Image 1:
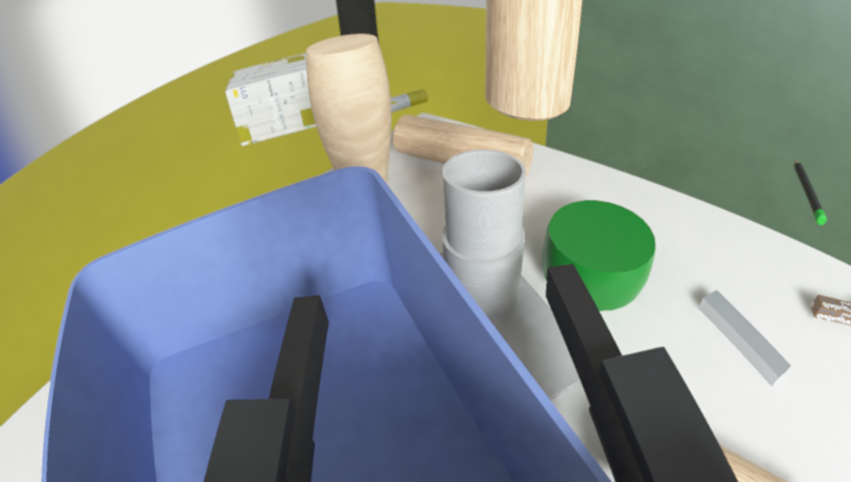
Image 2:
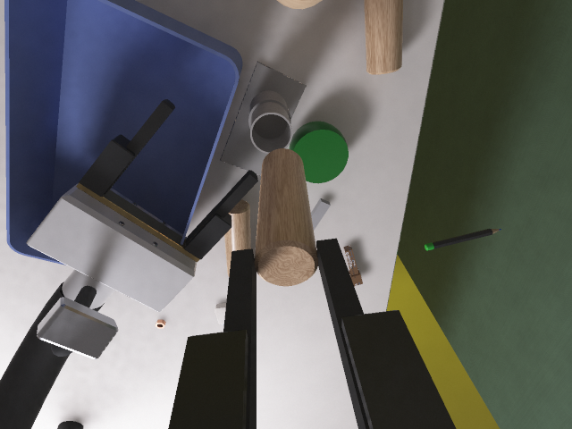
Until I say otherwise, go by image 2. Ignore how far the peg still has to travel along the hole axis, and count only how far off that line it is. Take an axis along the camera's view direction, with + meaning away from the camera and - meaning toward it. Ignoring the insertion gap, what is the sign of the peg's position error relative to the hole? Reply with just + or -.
+
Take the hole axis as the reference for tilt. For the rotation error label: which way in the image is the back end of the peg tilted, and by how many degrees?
Left, 3°
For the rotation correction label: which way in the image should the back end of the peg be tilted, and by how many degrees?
Right, 3°
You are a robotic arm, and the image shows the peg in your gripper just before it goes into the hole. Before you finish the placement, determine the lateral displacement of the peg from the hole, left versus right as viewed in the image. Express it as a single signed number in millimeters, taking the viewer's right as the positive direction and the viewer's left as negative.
+5 mm
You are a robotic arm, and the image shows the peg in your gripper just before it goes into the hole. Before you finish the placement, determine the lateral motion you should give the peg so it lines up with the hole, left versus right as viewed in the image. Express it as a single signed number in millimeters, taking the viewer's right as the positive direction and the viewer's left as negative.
-5 mm
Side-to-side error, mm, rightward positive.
5 mm
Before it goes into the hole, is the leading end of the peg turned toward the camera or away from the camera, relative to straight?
toward
